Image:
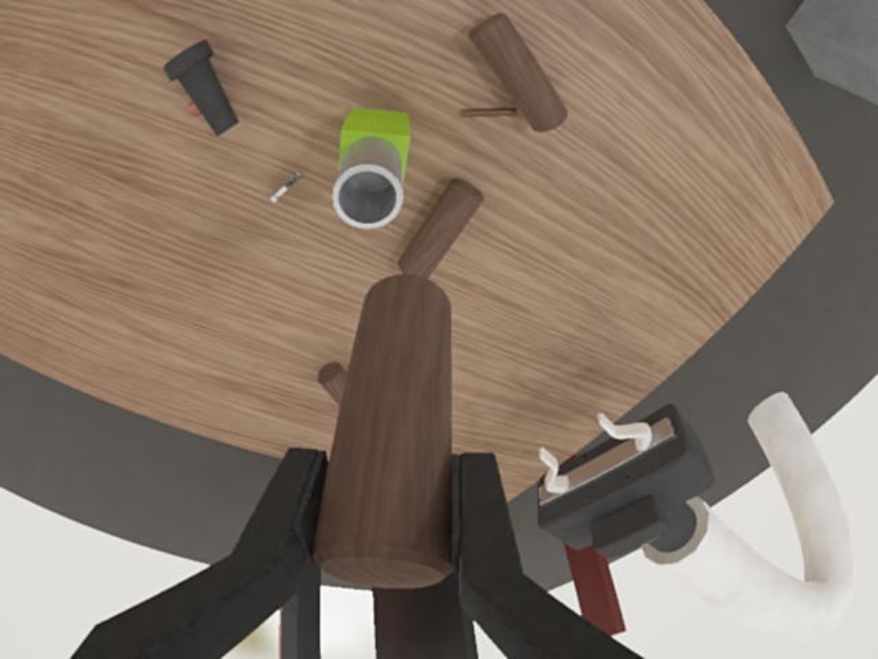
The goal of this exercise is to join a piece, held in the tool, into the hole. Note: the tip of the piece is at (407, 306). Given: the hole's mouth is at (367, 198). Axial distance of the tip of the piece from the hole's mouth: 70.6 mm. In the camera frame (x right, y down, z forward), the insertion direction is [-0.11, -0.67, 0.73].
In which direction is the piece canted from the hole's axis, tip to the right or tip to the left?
Right
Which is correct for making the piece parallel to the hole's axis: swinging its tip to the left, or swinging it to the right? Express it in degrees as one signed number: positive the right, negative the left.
-6
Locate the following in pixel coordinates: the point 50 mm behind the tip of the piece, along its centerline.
(389, 476)
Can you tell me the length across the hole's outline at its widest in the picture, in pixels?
58 px
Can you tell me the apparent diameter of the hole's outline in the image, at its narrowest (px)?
52 px
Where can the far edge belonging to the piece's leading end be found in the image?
(405, 334)
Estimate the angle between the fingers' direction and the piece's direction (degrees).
18°
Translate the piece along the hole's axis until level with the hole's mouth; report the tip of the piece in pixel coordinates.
(402, 195)
